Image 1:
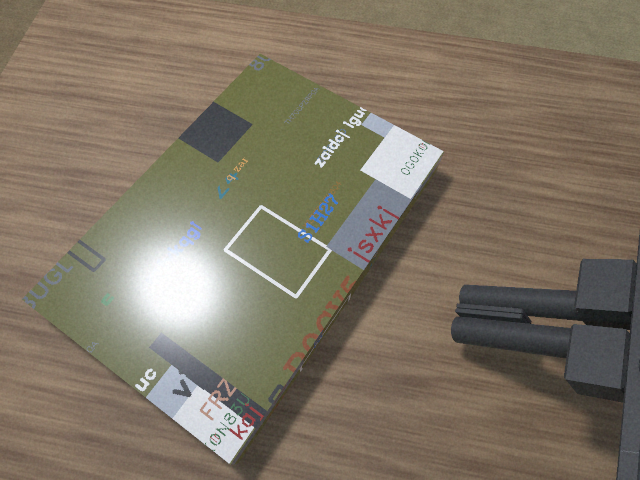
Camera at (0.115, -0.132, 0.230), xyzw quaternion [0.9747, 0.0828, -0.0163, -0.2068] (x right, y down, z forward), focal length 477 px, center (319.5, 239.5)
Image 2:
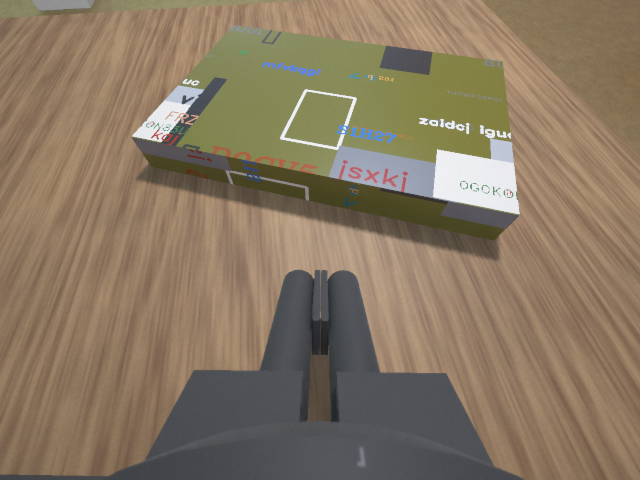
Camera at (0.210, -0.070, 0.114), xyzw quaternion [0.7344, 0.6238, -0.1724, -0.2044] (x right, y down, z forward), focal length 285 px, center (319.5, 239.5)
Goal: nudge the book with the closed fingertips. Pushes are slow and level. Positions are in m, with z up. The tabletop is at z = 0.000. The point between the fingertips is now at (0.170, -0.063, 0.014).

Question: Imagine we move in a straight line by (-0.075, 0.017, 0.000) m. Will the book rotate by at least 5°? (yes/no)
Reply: no
